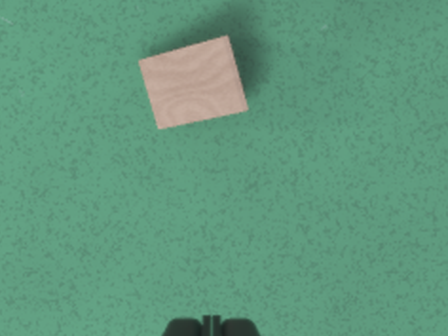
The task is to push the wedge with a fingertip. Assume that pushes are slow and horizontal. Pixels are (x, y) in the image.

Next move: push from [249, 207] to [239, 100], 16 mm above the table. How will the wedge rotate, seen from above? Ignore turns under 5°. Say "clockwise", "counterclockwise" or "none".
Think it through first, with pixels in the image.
In the image, it goes mostly up.
The center of mass is at [203, 80].
The push's line passes right of the center of mass.
Pushing up, right of the center of mass, turns it counterclockwise.
Answer: counterclockwise
